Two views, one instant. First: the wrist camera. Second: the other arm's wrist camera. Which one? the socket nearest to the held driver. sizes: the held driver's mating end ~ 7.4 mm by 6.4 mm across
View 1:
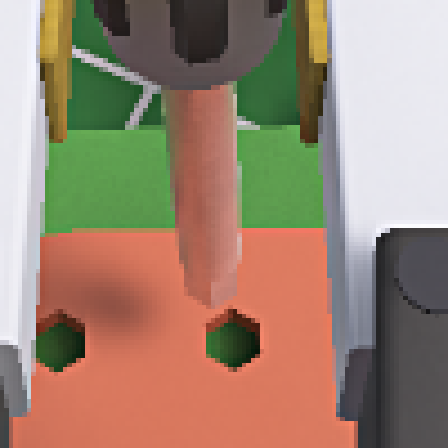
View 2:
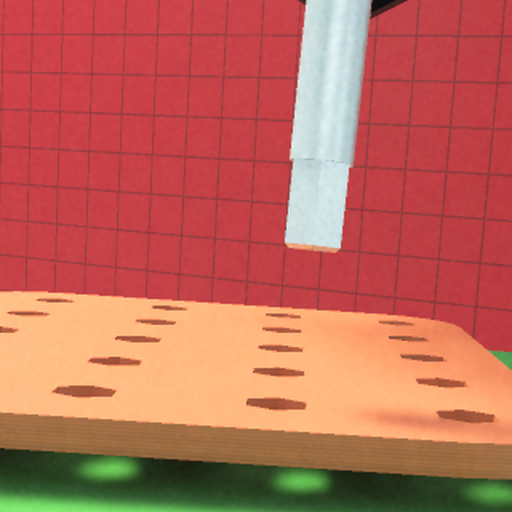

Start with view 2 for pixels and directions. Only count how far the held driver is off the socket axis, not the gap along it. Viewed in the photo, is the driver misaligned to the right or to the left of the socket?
Right

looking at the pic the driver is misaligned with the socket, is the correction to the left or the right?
to the left

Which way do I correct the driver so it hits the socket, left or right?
left

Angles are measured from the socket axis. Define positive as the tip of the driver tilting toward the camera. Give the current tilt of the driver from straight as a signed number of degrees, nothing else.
4.7

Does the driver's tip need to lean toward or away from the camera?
It needs to lean away from the camera.

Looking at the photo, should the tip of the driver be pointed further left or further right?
It should be pointed further right.

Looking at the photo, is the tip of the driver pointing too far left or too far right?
It's pointing too far left.

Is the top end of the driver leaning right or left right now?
Right
